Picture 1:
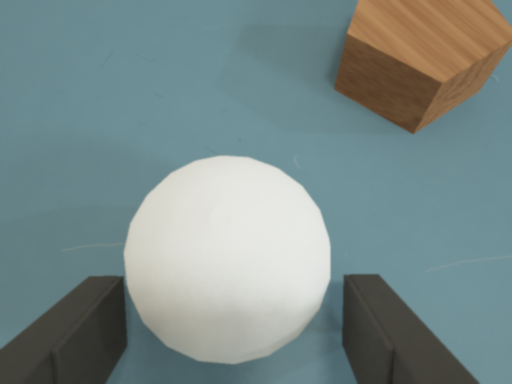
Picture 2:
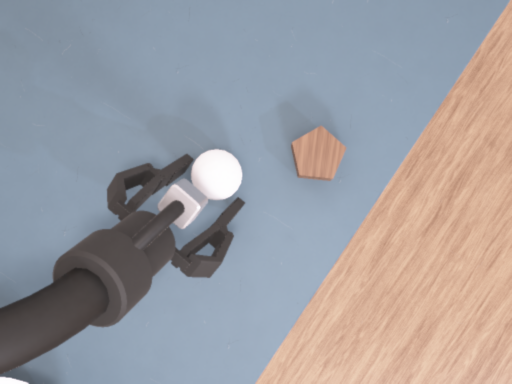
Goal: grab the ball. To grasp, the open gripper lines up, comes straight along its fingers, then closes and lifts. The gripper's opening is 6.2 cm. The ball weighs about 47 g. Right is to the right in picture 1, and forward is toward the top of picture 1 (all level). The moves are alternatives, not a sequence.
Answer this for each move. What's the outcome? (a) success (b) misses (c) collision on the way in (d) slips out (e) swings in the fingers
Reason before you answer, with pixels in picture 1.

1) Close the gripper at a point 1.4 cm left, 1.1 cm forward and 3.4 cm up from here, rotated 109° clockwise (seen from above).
Open fingertips: (101, 368) and (215, 124)
Their height above the table: 4.5 cm
Way in: clear.
The fingers overlap it by 0.4 cm from their tips.
They meet a corner or a slope.
That's too steep for friction to hold.
Answer: d

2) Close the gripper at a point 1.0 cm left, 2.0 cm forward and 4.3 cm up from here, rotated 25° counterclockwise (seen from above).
Open fingertips: (36, 237) and (305, 127)
Their height above the table: 5.5 cm
Way in: clear.
The fingers overlap it by 0.6 cm from their tips.
They meet a corner or a slope.
That's too steep for friction to hold.
Answer: d
